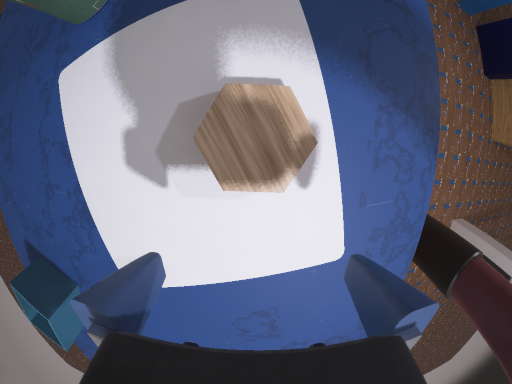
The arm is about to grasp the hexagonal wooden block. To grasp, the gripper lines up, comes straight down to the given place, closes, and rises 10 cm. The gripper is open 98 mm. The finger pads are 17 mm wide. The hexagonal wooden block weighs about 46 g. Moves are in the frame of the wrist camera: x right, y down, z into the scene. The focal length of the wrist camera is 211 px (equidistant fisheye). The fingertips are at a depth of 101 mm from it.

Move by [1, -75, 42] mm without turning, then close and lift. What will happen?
It's held firmly, and lifts cleanly.

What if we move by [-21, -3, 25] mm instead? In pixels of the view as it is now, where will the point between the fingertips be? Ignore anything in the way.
[220, 251]

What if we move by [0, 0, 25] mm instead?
[255, 257]

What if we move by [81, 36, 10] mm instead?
[376, 304]

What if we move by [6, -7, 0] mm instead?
[267, 257]

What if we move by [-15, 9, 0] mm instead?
[225, 286]

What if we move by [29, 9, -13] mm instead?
[316, 297]

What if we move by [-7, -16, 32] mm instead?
[244, 230]
